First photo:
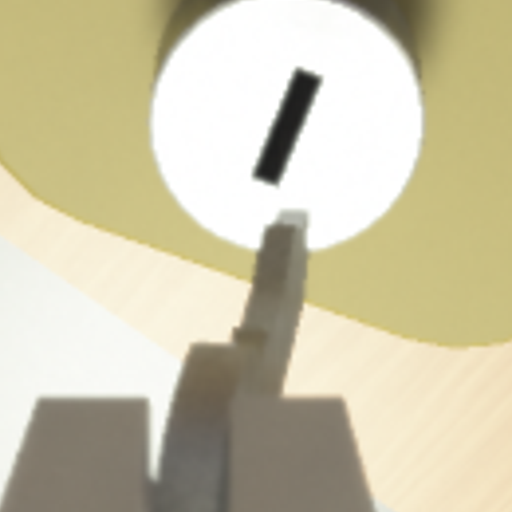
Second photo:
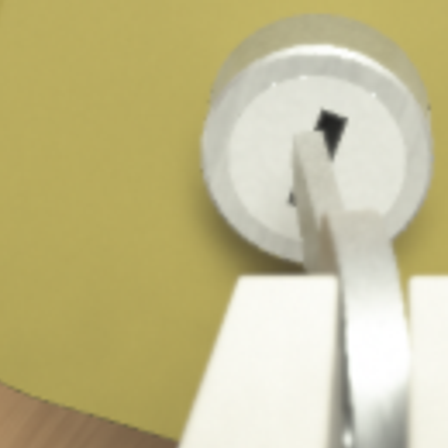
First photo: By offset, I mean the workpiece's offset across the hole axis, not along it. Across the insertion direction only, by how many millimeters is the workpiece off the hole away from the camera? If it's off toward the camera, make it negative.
+2.9 mm
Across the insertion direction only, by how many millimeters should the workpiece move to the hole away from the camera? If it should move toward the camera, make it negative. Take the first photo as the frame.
-2.9 mm
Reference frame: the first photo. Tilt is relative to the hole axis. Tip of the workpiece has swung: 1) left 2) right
2
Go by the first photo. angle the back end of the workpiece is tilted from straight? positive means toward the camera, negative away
-2.4°
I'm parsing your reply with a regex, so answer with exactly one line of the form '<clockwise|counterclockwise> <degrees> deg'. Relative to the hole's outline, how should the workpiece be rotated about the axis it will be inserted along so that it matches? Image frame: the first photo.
clockwise 20.9 deg
